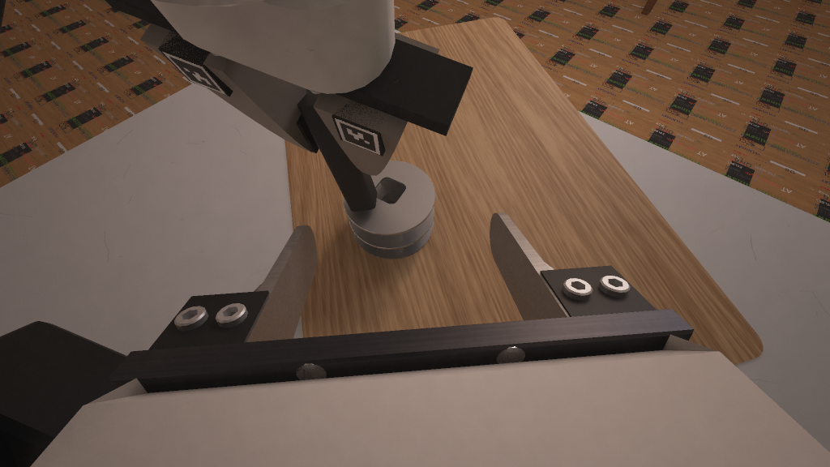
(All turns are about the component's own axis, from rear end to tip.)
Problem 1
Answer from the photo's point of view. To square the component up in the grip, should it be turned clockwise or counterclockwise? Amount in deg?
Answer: Clockwise, 19 degrees
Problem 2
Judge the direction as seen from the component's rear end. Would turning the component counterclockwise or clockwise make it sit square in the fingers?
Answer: Clockwise
